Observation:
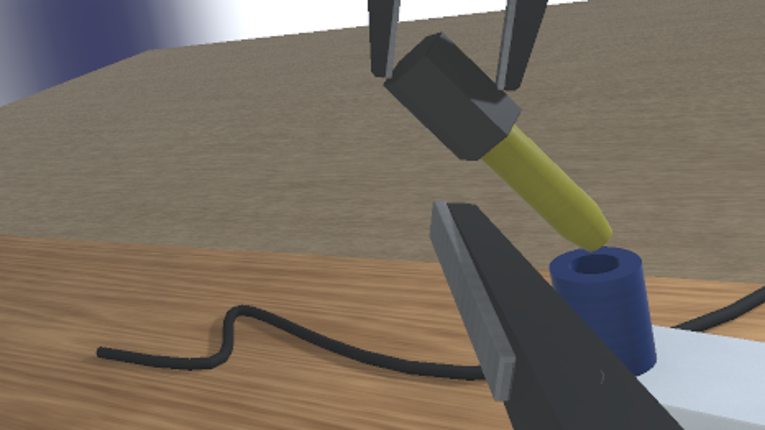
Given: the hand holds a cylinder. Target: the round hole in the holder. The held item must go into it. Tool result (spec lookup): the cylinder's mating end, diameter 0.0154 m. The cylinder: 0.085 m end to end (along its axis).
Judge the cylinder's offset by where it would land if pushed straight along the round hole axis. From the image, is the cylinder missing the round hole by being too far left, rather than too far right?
No

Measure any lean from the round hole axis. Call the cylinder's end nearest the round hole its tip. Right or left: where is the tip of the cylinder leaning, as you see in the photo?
right

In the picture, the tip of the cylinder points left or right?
right

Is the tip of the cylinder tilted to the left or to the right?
The tip is tilted to the right.

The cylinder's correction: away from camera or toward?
Away from the camera.
